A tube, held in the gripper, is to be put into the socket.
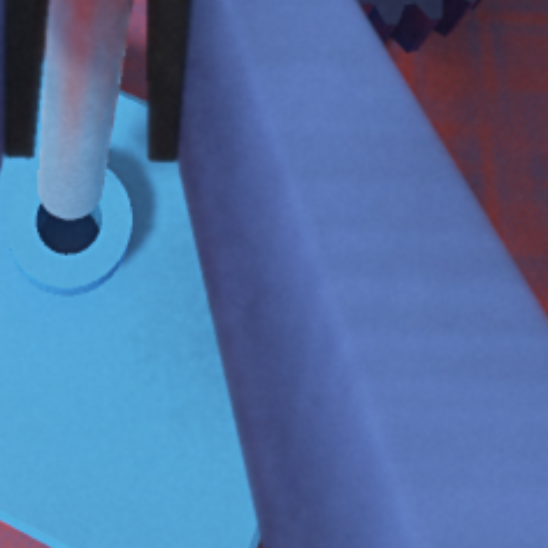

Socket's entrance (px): [69, 219]
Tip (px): [70, 186]
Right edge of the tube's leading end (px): [102, 187]
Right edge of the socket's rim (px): [102, 220]
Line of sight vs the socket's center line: 12°
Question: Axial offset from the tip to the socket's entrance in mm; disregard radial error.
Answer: Can't tell exactly when looking along the axis: about 14 to 32 mm. A look from the side would settle it.
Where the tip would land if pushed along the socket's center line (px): [70, 214]
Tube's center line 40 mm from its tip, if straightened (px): [69, 90]
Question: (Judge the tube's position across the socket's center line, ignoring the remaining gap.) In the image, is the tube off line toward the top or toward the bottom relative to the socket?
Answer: Toward the top
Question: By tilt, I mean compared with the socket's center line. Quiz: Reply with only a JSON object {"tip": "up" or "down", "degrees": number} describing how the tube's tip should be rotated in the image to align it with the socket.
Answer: {"tip": "up", "degrees": 9}
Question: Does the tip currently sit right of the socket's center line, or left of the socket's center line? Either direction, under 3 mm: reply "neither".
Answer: neither
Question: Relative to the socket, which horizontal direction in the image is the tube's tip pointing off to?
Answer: Left
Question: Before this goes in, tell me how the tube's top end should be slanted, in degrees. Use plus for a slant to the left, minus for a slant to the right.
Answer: +2°
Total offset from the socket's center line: 0.7 mm
